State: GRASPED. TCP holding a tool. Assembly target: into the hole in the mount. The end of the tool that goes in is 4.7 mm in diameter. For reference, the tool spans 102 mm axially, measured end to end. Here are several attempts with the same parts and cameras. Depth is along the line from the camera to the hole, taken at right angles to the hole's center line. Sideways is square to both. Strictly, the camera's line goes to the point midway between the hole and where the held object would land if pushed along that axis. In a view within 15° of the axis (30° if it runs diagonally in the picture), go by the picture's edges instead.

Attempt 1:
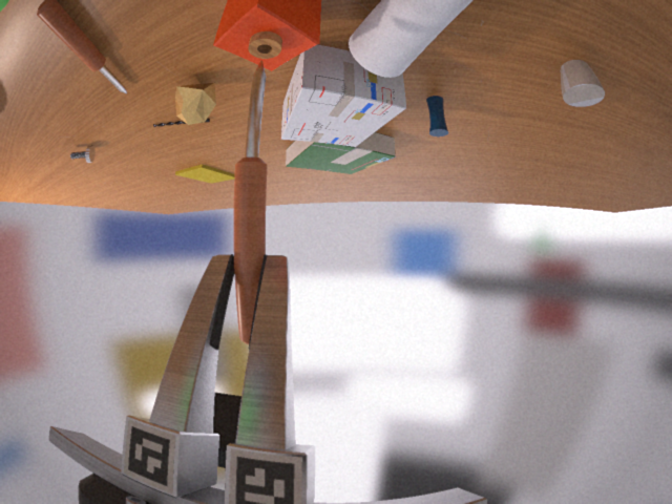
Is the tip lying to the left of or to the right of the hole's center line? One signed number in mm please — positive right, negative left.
-0.5
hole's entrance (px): (264, 49)
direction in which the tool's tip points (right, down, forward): [0.03, -0.99, -0.13]
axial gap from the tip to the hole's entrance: 7.2 mm

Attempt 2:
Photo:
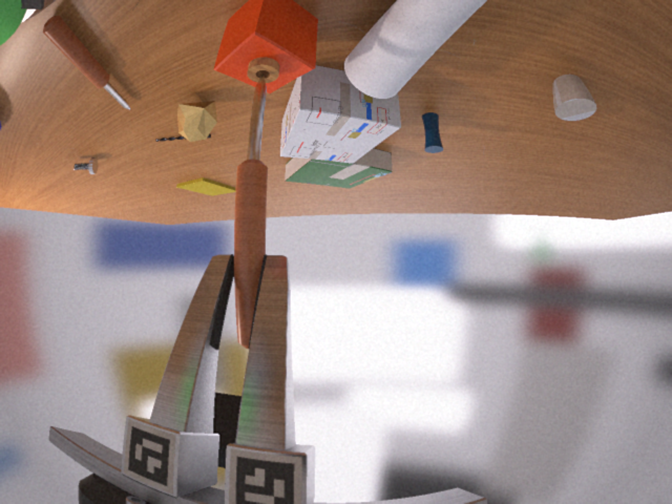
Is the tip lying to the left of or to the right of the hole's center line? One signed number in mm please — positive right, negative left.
0.0
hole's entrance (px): (262, 74)
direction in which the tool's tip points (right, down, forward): [0.00, -1.00, 0.00]
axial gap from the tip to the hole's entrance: 0.1 mm

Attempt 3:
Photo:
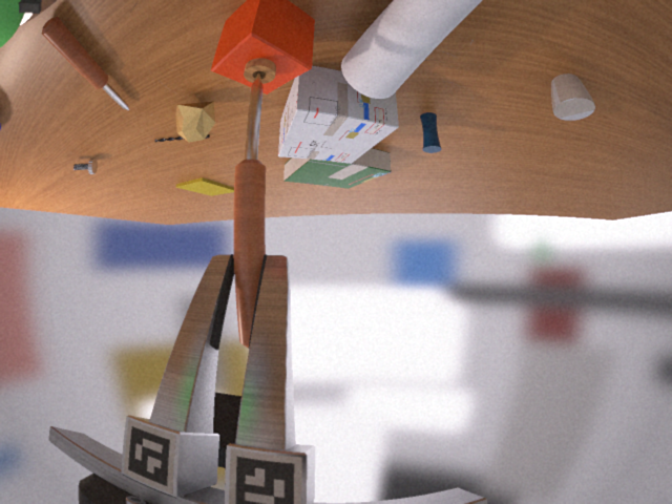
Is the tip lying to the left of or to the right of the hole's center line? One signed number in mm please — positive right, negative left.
-0.4
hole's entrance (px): (259, 75)
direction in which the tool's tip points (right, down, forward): [-0.02, -1.00, -0.02]
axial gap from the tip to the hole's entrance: 0.2 mm

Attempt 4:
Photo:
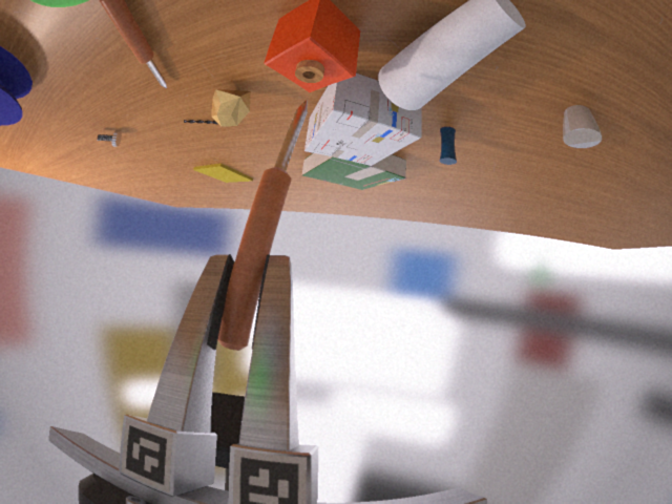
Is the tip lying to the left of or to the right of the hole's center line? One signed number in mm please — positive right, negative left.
0.8
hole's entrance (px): (309, 75)
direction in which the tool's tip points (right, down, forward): [0.21, -0.95, 0.24]
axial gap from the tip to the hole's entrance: 11.6 mm

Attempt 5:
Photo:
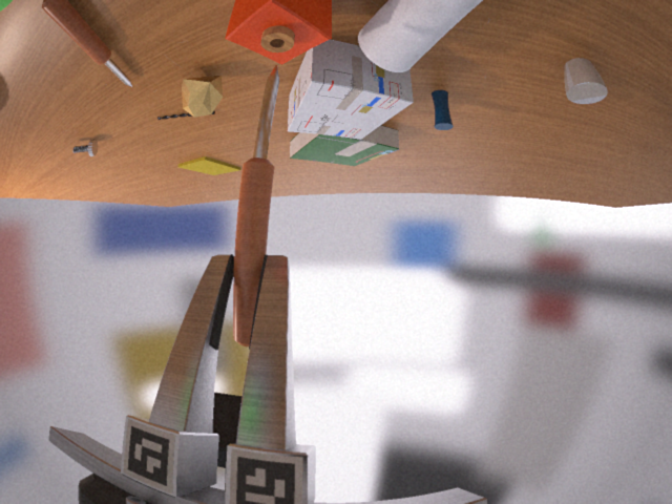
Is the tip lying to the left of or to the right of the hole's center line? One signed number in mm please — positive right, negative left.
0.6
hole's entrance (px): (277, 43)
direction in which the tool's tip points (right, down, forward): [0.09, -0.99, -0.08]
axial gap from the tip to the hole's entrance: 9.9 mm

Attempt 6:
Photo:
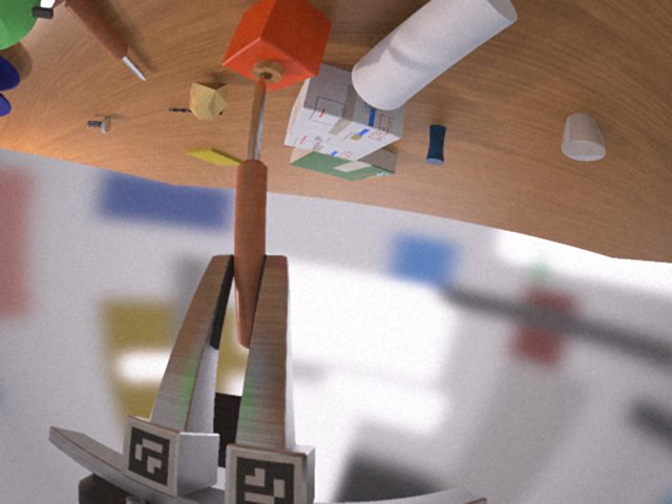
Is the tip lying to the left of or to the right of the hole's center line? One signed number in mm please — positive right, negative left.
-1.5
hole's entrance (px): (266, 75)
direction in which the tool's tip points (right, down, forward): [0.00, -1.00, 0.00]
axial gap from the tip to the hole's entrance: 1.7 mm

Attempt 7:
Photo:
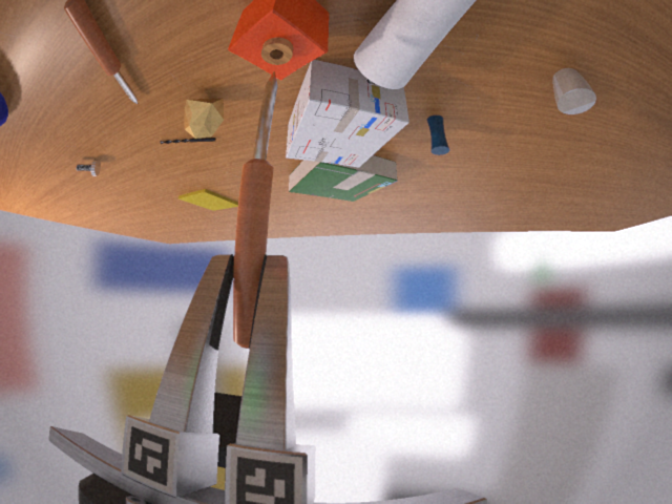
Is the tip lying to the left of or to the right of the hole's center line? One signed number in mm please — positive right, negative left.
0.4
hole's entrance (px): (276, 54)
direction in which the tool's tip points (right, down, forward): [0.07, -1.00, -0.02]
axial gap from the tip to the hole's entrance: 9.5 mm
